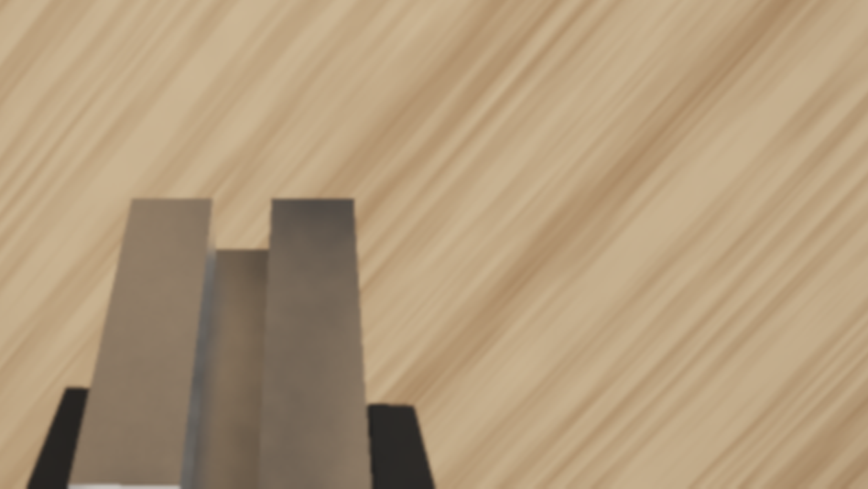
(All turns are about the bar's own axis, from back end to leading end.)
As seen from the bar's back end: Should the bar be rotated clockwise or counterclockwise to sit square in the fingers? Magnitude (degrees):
Clockwise, 3 degrees

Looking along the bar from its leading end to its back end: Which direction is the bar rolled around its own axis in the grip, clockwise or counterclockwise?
Clockwise

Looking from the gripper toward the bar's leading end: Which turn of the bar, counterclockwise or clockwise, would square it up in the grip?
Clockwise

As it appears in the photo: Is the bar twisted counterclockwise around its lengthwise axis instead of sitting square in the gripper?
Yes
